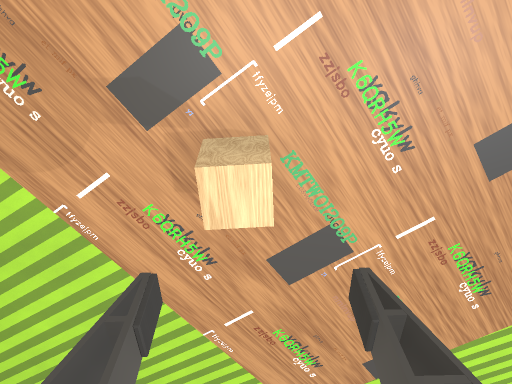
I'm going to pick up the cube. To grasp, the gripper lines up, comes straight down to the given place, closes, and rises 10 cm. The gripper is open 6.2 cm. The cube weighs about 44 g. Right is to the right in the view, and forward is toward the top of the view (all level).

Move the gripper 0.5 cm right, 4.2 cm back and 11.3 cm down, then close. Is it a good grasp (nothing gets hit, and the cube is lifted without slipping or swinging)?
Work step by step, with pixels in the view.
Open fingertips: [213, 207] and [306, 205]
Their height above the table: 1.6 cm
Way in: a finger hits the cube at [209, 229].
Answer: No.

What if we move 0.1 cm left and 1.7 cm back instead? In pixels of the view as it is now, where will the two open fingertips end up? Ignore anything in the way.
[164, 321] and [341, 317]
